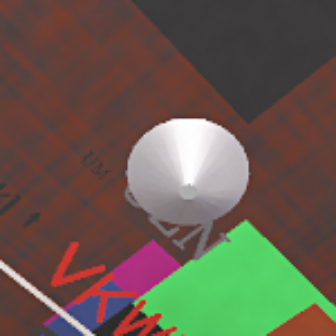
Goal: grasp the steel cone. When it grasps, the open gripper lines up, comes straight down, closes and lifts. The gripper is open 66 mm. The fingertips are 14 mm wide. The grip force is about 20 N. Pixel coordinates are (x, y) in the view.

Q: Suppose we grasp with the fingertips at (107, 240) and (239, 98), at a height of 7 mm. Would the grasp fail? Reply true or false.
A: true
